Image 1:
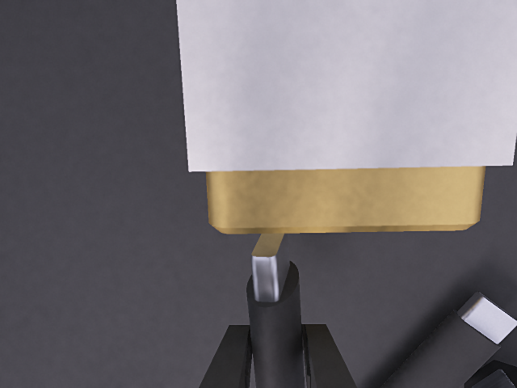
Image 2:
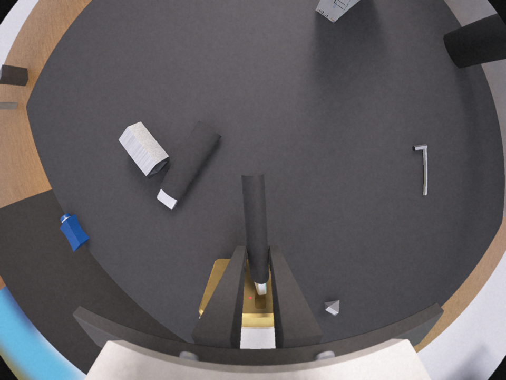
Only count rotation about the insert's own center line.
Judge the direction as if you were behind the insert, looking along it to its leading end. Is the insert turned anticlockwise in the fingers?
yes
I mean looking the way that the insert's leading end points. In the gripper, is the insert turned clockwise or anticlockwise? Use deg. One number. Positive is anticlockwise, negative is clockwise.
10.5
